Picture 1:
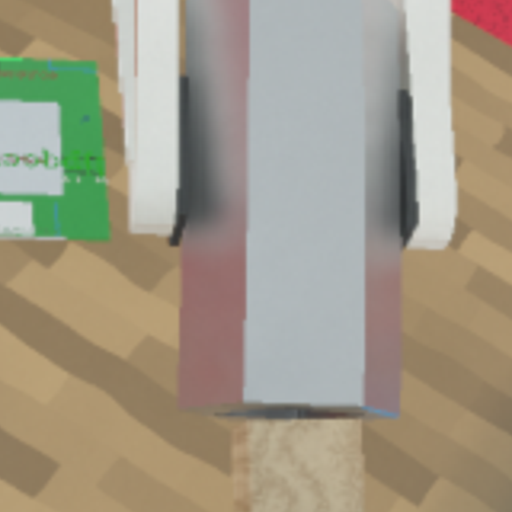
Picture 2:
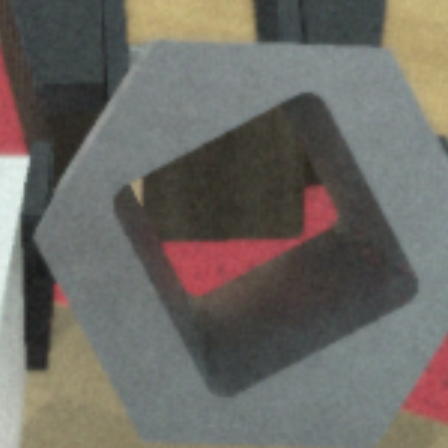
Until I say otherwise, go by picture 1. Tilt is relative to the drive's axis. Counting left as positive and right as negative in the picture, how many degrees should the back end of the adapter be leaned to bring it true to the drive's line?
3°
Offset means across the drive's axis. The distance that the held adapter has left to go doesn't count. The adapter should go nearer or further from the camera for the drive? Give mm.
Nearer, 2 mm.
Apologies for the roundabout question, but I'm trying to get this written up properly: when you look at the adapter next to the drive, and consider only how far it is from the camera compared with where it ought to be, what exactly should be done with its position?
Move it closer to the camera
